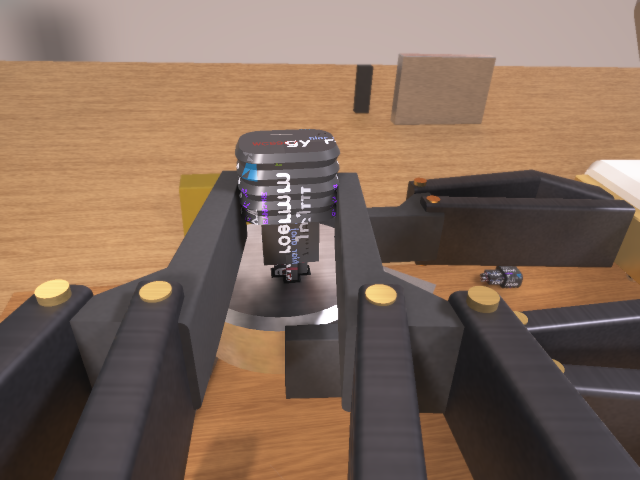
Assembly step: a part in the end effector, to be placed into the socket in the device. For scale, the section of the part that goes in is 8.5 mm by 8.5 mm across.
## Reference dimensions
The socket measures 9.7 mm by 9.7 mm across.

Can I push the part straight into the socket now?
Yes. It's lined up and straight, so push it straight in.
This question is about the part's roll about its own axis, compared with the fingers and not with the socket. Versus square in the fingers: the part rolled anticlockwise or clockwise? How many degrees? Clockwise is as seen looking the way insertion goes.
8° anticlockwise
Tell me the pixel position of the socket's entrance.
(290, 271)
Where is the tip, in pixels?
(290, 271)
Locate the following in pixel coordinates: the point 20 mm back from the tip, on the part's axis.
(288, 202)
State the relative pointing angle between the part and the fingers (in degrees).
90
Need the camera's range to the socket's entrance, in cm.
12.6 cm
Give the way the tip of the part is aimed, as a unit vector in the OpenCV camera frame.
[-0.01, 0.86, 0.52]
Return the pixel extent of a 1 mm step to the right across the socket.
3.8
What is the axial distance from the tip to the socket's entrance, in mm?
0.2
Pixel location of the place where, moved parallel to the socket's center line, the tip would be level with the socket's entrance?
(290, 271)
